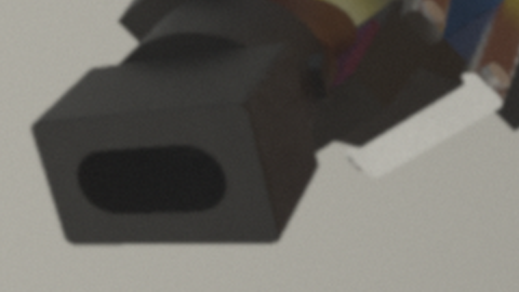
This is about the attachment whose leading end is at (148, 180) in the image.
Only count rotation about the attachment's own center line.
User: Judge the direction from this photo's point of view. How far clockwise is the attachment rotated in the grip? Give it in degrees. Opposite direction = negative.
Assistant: 31

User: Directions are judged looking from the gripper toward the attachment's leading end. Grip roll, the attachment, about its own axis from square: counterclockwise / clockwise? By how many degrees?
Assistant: Counterclockwise, 31°
